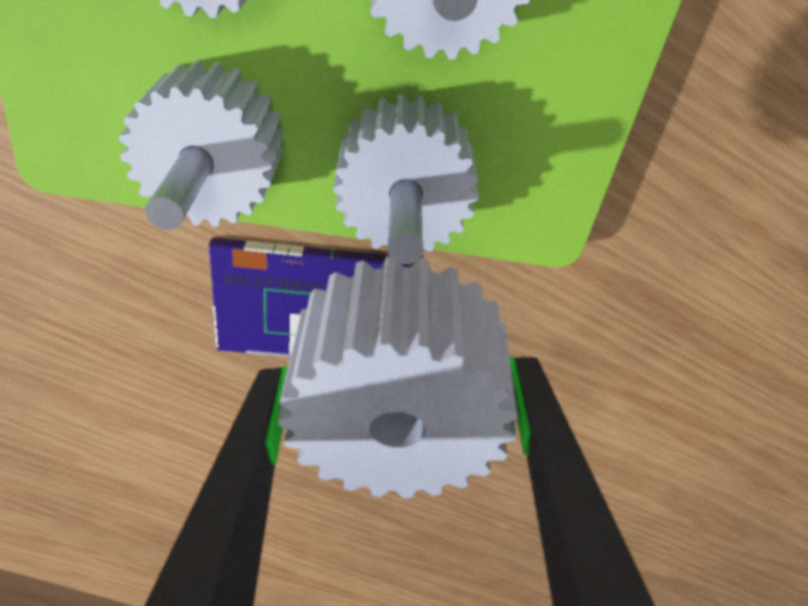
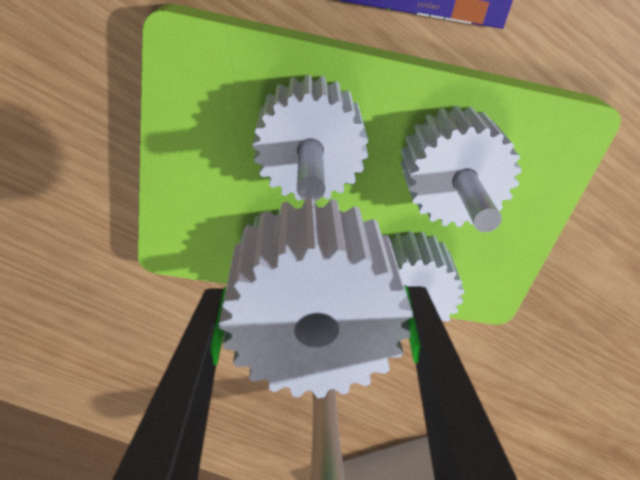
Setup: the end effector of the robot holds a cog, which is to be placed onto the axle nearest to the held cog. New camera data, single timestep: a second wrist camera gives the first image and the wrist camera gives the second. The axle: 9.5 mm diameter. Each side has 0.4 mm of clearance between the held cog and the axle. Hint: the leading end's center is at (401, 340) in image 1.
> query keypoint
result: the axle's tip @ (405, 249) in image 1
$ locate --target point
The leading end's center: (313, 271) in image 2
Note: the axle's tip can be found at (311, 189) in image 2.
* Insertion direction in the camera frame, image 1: [0.01, -0.61, 0.80]
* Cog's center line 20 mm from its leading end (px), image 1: (398, 414)
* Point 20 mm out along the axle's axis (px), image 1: (404, 294)
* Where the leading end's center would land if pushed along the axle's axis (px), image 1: (403, 238)
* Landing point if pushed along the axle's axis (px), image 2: (312, 197)
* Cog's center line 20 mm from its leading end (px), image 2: (316, 319)

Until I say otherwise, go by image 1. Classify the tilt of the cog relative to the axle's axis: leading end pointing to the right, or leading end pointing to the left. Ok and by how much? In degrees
Right, 1°

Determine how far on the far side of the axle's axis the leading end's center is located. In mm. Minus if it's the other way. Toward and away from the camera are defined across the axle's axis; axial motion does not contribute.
-3.1

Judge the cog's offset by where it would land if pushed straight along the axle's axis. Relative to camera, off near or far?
Near

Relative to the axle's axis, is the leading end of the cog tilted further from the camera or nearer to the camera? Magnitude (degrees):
Nearer, 3°
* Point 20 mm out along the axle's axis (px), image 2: (311, 221)
